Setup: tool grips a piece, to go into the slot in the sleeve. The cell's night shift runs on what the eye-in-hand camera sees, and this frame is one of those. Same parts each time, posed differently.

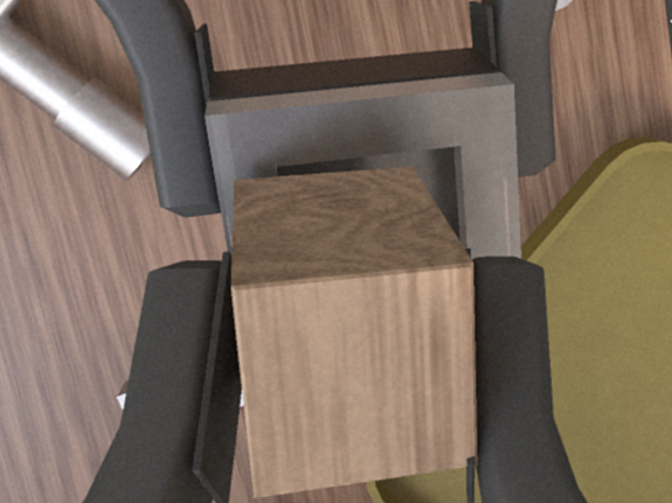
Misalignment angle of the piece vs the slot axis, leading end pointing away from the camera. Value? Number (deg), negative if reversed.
3
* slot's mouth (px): [378, 241]
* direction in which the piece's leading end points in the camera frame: [-0.24, -0.31, 0.92]
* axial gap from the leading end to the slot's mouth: 2.3 mm

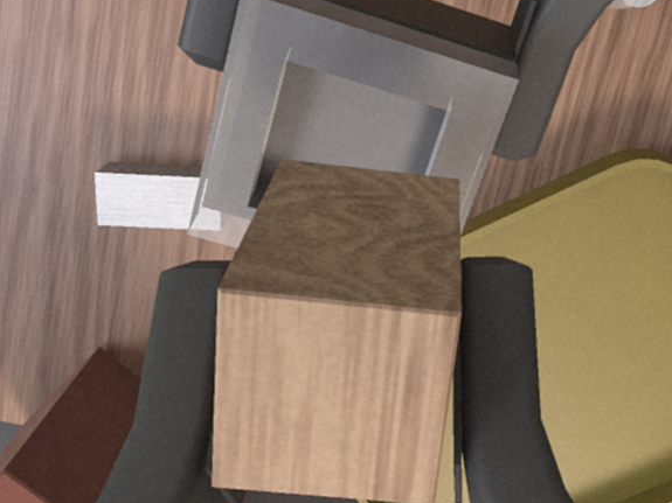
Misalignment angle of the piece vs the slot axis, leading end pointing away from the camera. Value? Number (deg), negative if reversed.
6
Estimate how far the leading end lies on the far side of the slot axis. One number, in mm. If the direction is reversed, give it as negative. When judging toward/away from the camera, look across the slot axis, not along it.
2.5
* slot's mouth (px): [346, 160]
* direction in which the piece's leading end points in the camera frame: [-0.04, -0.39, 0.92]
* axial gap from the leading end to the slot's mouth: 16.6 mm

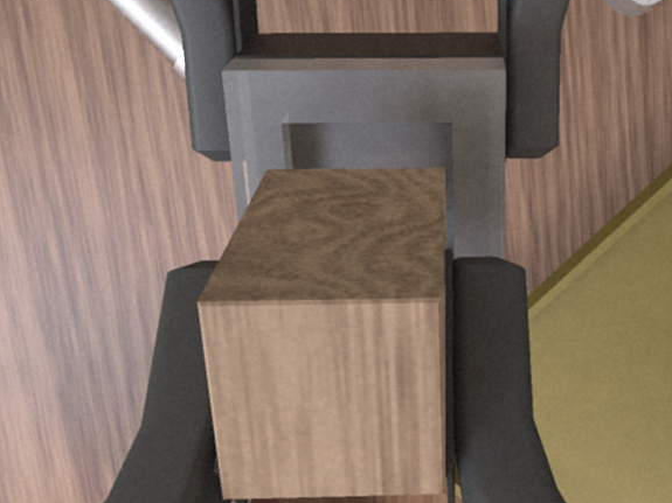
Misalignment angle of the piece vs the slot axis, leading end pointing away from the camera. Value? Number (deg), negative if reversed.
0
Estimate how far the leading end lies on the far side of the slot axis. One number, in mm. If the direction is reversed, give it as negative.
0.0
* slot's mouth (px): [371, 201]
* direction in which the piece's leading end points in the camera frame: [-0.04, -0.39, 0.92]
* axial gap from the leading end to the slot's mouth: 14.8 mm

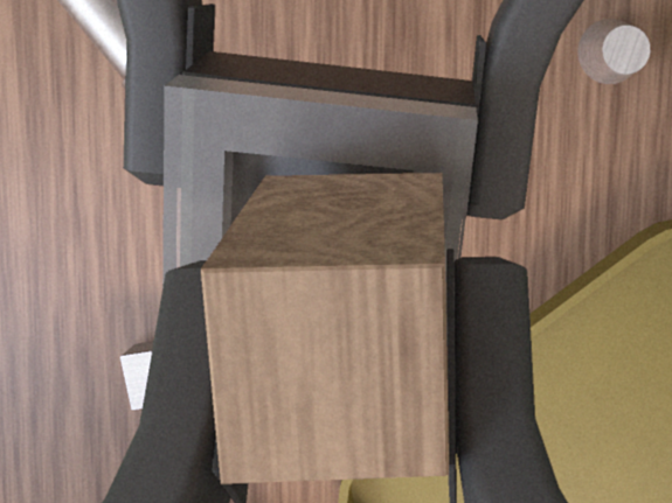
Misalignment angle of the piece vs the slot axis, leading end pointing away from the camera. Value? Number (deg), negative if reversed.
3
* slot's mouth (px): [314, 247]
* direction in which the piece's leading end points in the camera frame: [-0.07, -0.29, 0.96]
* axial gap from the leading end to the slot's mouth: 2.0 mm

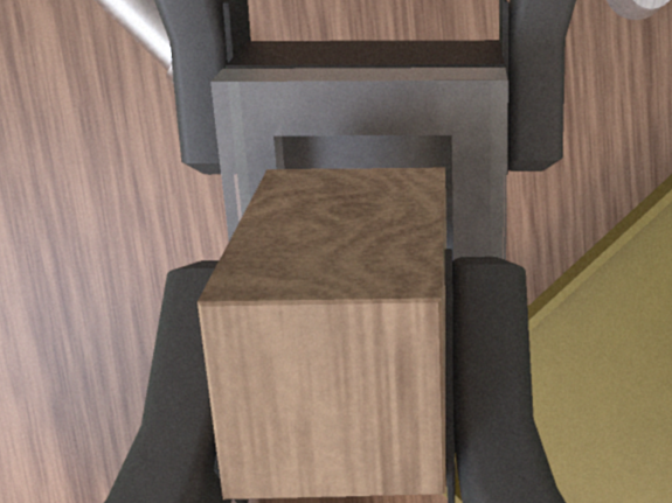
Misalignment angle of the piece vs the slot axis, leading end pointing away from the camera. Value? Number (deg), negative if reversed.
0
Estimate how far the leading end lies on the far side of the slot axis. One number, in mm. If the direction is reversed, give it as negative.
0.1
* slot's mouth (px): [367, 217]
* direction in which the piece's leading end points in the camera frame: [-0.04, -0.39, 0.92]
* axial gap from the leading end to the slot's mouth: 9.0 mm

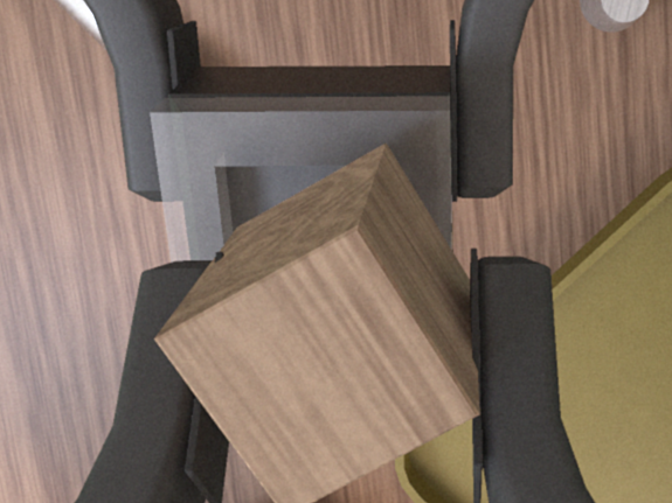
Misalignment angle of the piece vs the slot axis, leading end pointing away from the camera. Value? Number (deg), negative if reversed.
6
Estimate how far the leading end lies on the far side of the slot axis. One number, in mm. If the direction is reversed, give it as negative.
-3.8
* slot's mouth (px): [311, 246]
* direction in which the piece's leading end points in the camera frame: [-0.04, -0.29, 0.96]
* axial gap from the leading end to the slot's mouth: 7.3 mm
